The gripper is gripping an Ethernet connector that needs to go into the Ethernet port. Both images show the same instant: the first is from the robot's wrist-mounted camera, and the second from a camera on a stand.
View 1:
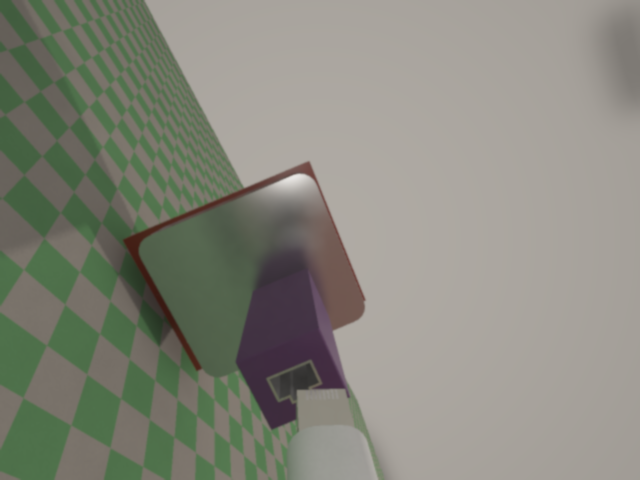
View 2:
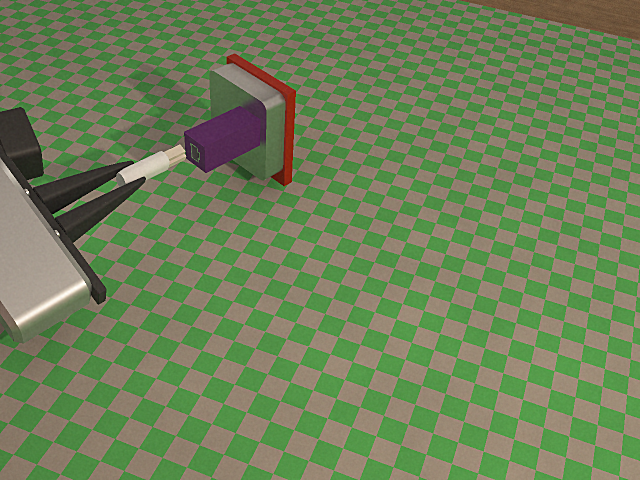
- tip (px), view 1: (320, 400)
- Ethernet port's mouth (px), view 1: (294, 381)
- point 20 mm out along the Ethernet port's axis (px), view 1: (296, 435)
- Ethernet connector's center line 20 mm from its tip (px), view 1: (330, 469)
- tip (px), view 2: (181, 152)
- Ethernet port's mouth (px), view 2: (194, 152)
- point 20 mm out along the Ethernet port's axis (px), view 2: (172, 163)
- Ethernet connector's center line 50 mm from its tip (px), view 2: (122, 180)
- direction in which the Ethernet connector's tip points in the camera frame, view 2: [0.71, -0.45, 0.55]
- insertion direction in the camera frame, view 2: [0.71, -0.45, 0.55]
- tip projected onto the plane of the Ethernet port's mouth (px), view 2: (194, 145)
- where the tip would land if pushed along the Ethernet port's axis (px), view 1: (316, 372)
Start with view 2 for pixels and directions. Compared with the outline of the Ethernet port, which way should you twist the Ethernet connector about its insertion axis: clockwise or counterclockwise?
Twist it counterclockwise.
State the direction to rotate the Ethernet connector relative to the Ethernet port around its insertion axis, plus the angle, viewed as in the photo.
counterclockwise, 24°
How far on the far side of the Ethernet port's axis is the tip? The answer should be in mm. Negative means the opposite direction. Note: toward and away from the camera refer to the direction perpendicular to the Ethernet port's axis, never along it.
-4.6
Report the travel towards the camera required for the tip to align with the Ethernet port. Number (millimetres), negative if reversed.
-4.6
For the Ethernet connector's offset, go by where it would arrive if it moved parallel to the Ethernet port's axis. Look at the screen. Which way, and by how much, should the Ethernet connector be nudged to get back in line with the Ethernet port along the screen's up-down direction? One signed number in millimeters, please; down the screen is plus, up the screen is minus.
+4.5 mm
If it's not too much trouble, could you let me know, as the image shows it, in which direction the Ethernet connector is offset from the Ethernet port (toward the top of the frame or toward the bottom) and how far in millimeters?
Toward the top of the frame, 4.5 mm
